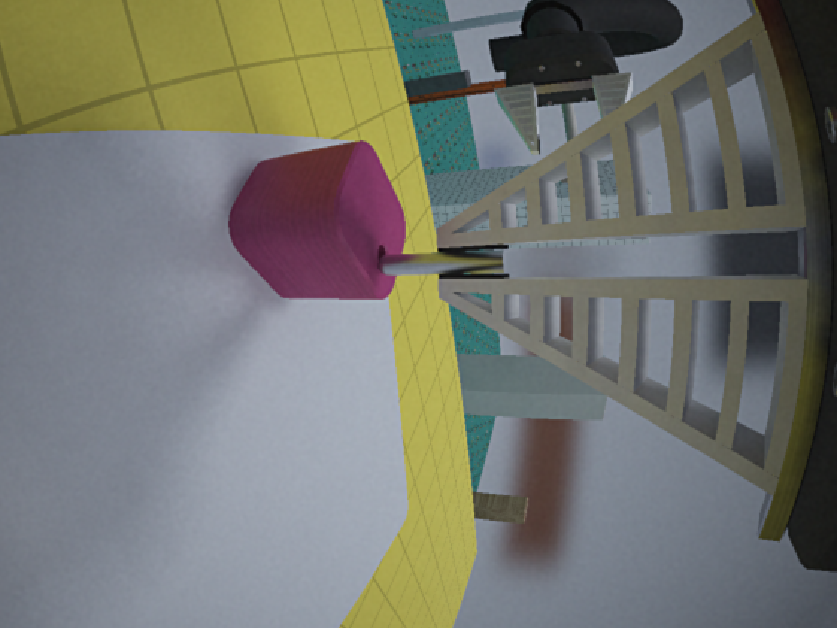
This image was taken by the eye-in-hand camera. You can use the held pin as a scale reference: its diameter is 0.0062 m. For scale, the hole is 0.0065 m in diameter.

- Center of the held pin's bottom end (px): (379, 265)
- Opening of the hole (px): (383, 255)
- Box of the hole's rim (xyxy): [379, 244, 387, 265]
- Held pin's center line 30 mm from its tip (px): (482, 261)
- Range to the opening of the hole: 12.6 cm
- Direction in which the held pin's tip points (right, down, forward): [-0.88, 0.03, 0.47]
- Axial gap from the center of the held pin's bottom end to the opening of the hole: 0 mm
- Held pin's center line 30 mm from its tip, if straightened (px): (482, 262)
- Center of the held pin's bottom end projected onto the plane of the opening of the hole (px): (378, 265)
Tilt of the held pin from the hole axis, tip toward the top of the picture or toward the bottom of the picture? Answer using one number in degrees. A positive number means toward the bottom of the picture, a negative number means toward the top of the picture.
0
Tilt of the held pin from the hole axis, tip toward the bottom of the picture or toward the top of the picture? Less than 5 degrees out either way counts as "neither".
neither
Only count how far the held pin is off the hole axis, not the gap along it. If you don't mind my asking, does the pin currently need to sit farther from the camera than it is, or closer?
farther
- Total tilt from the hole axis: 0 degrees
